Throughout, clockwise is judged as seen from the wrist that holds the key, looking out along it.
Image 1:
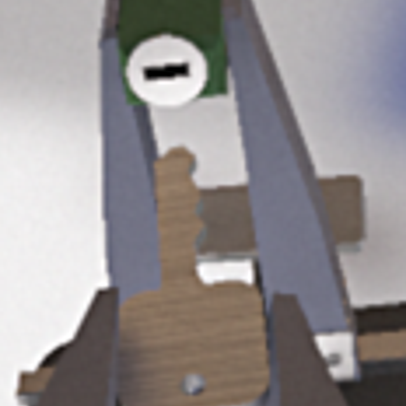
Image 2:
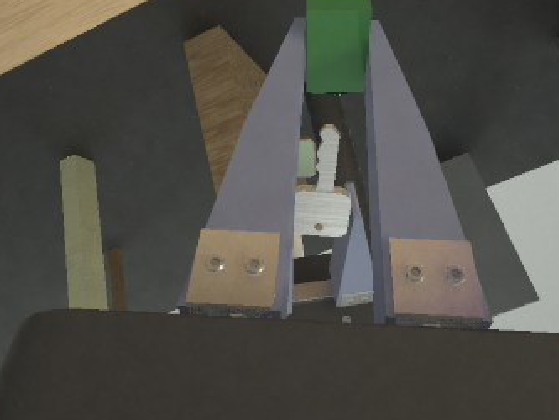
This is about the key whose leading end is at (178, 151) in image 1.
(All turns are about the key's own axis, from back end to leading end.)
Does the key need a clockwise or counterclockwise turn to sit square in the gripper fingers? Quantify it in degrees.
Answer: 12° clockwise
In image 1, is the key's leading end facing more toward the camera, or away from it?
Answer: Away
